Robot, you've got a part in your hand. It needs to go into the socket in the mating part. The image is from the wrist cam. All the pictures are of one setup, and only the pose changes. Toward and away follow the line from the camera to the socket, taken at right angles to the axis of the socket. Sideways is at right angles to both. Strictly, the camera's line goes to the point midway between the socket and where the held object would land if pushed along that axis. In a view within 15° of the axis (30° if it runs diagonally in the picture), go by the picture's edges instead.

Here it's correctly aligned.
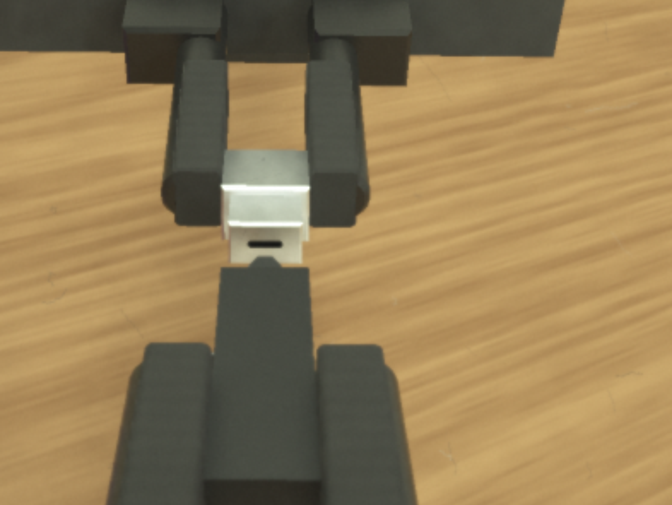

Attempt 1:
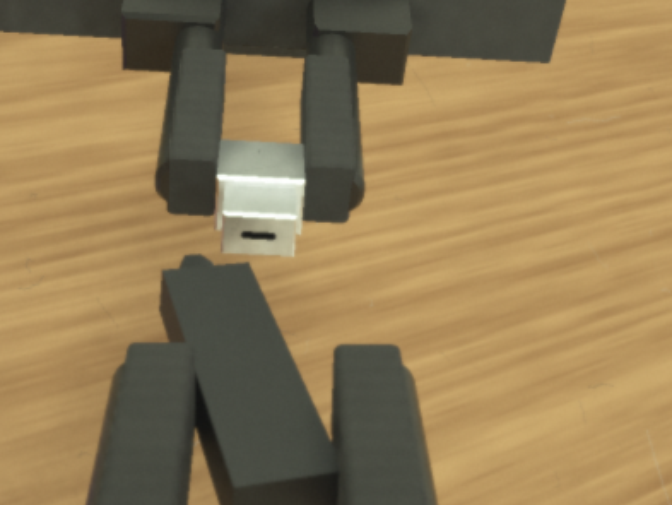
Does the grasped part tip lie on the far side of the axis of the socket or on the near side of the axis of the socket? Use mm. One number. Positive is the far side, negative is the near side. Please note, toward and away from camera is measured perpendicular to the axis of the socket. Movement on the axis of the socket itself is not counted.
1.5
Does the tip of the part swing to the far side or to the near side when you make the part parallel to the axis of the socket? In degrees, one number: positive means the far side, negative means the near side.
1
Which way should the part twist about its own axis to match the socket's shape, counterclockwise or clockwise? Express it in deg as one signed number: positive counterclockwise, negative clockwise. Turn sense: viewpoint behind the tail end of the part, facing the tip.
2
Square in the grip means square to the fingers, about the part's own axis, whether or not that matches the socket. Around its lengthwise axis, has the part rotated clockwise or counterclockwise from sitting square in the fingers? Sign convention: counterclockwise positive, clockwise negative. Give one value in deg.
-5
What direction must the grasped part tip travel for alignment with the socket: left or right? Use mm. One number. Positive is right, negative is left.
10.5
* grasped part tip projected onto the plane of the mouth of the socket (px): (194, 239)

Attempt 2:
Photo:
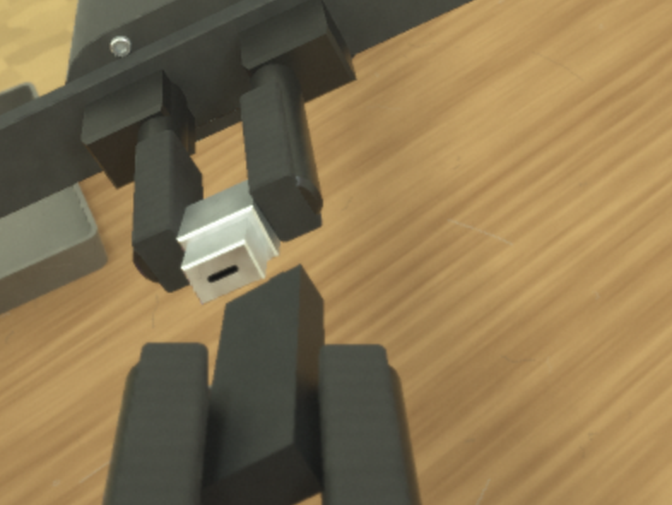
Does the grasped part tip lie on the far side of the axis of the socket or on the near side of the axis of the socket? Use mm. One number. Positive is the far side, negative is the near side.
-5.2
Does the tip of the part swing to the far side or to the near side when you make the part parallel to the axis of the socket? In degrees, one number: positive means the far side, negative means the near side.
0
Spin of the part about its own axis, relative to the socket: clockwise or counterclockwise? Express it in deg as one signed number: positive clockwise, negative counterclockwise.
-5
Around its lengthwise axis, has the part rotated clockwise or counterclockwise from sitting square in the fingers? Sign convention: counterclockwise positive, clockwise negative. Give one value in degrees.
32
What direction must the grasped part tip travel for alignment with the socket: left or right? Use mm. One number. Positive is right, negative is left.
-9.1
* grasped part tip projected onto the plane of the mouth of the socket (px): (279, 253)

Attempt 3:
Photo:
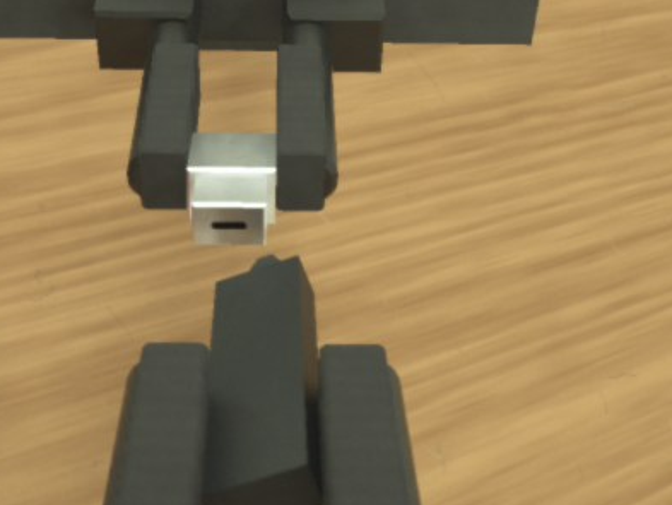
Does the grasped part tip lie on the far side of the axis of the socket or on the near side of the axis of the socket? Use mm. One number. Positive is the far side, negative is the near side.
3.6
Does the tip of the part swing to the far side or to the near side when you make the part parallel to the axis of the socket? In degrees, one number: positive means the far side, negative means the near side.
0
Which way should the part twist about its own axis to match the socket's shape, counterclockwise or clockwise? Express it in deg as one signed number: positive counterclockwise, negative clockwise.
-21
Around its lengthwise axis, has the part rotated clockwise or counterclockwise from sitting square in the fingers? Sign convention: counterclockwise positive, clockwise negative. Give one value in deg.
21
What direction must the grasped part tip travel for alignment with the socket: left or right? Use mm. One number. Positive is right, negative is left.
-6.2
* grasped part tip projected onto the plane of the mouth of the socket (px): (265, 246)

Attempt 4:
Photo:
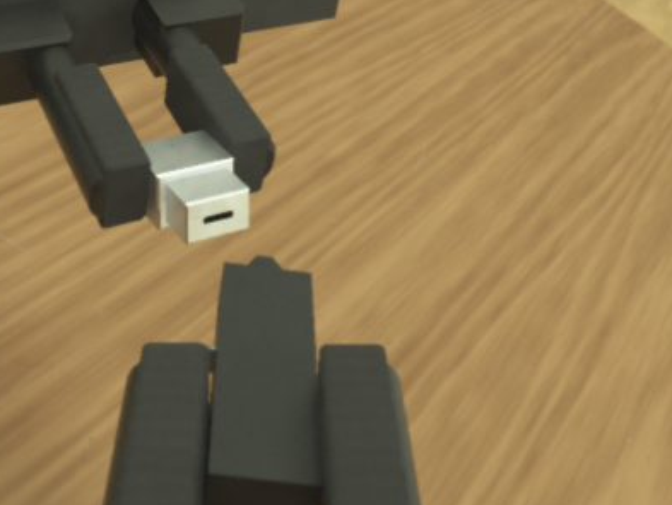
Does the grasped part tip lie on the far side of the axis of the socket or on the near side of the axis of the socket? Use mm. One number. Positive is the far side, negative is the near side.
0.9
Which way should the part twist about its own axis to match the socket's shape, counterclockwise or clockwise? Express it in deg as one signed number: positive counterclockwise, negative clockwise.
8
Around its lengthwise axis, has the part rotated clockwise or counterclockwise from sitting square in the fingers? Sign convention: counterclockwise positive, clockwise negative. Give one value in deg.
-8
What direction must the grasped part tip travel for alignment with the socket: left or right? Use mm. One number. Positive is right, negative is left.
-0.9
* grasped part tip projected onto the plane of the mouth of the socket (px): (225, 216)

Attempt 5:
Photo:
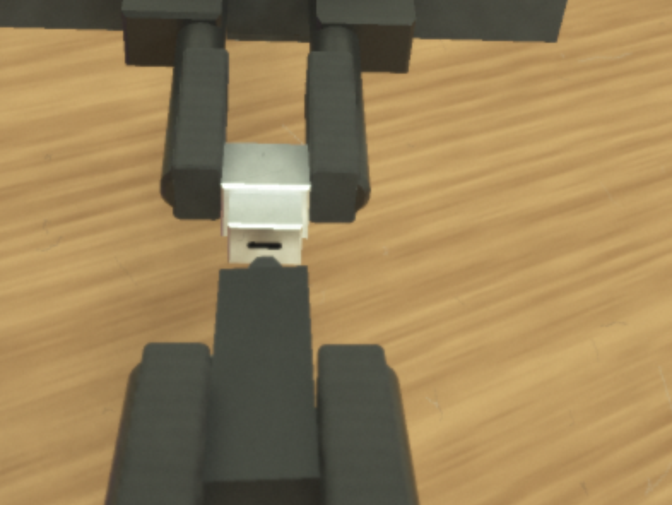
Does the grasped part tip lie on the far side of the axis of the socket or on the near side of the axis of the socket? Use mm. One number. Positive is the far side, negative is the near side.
0.0
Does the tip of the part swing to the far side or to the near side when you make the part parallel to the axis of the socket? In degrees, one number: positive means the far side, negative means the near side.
-4
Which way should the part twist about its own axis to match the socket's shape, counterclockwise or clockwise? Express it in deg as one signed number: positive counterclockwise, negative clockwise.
-4
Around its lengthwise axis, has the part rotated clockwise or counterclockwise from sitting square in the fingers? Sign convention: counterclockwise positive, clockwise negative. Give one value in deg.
3
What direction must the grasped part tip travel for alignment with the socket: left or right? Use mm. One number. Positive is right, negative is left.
-0.1
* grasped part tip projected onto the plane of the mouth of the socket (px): (265, 245)

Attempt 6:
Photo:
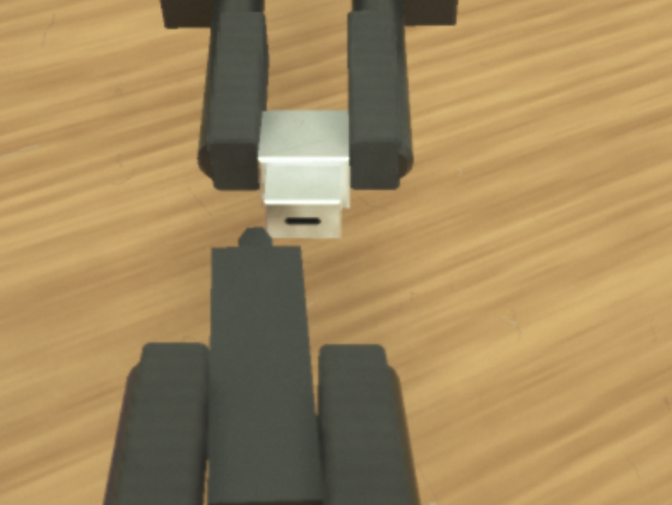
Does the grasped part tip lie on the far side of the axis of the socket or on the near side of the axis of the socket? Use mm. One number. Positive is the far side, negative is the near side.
1.0
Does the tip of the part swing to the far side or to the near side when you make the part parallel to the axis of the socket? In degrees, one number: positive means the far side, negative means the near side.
0
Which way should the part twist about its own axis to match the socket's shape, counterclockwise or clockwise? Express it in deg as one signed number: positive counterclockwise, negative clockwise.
3
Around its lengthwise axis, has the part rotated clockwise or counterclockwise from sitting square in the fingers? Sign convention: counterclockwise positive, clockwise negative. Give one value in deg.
0
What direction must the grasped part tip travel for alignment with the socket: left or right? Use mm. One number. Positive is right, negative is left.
7.6
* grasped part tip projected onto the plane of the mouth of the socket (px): (255, 222)

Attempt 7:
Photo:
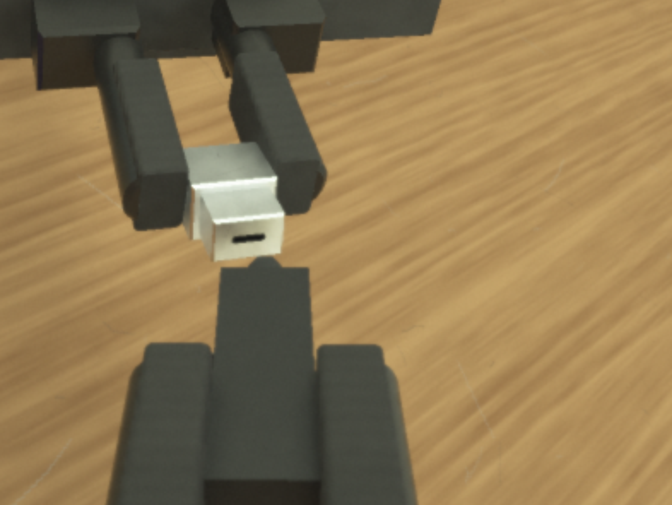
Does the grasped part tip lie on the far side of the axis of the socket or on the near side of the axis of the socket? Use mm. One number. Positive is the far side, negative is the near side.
1.5
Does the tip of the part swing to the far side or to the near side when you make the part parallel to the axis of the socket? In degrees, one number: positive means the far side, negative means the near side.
-8
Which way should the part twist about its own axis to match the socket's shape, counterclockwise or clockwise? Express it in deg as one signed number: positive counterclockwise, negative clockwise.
-3
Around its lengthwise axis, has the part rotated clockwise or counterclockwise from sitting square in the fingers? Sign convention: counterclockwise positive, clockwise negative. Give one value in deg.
0
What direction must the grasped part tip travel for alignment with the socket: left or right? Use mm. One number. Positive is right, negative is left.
-0.9
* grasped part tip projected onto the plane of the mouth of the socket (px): (257, 242)
